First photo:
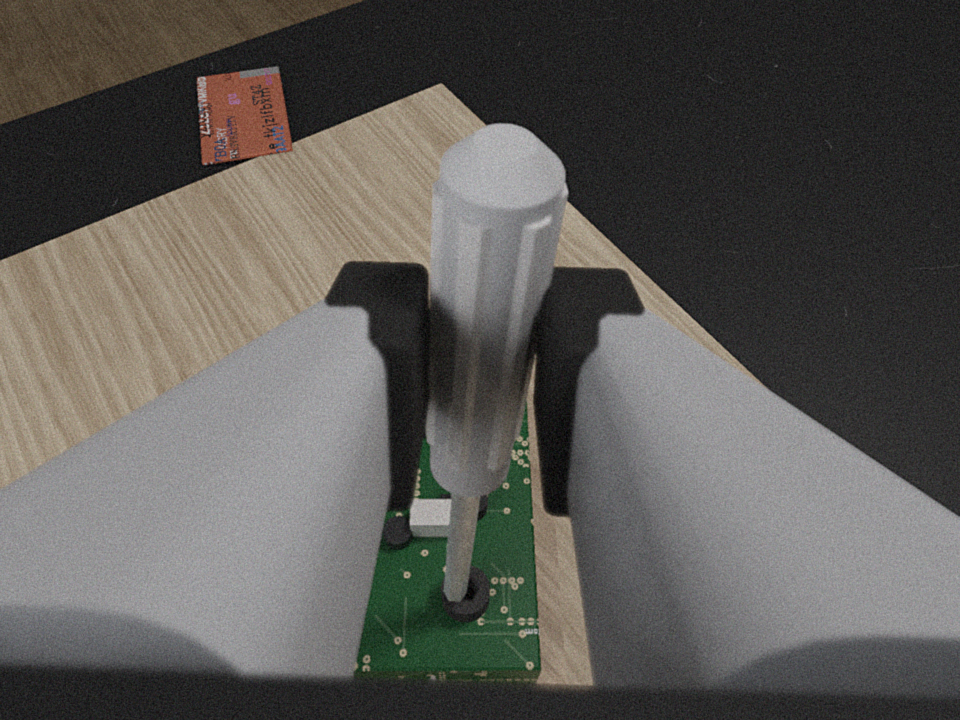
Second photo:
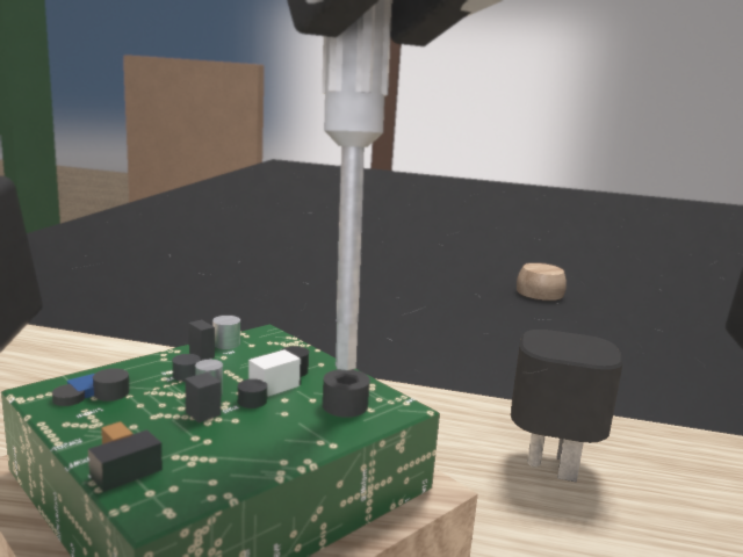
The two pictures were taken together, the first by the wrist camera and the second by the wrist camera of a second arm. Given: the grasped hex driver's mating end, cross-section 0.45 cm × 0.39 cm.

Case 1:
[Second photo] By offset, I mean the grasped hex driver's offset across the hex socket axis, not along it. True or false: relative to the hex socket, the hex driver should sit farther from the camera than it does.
True
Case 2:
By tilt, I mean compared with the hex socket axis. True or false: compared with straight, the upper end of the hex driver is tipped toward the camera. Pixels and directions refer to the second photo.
False
